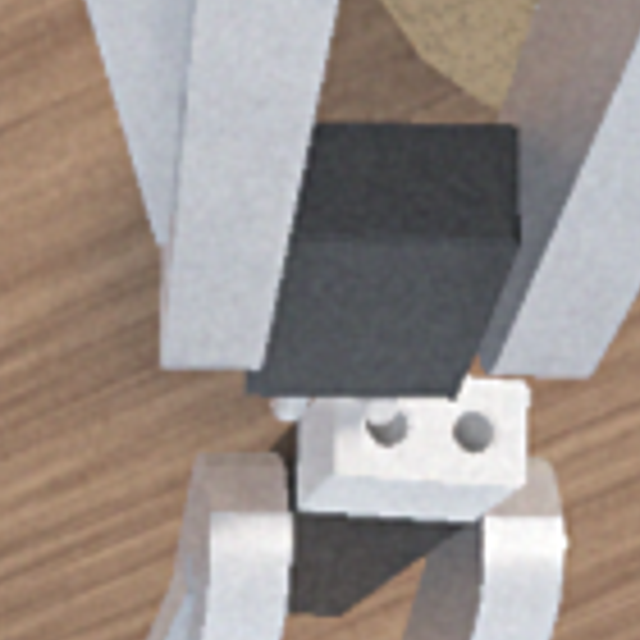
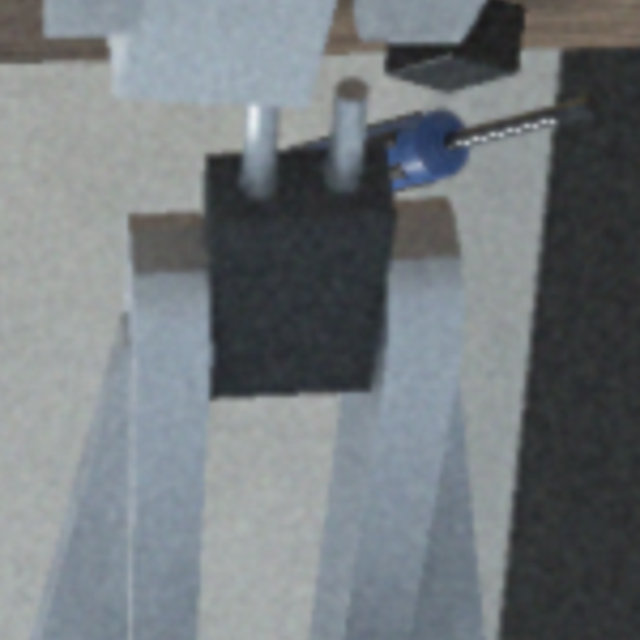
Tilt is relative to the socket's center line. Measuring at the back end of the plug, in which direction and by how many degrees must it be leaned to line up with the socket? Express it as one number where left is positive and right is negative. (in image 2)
+6°
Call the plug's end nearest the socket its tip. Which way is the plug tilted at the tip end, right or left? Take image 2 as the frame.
Left
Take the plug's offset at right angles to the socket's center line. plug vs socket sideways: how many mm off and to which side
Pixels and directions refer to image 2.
5.9 mm, right
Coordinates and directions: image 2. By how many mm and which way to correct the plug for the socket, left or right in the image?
5.9 mm left
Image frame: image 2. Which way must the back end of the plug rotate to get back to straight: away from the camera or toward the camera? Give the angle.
Toward the camera, 9°
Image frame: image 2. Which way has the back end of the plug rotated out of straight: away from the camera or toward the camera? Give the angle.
Away from the camera, 9°
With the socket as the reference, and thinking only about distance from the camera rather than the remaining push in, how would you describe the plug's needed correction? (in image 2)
Closer to the camera
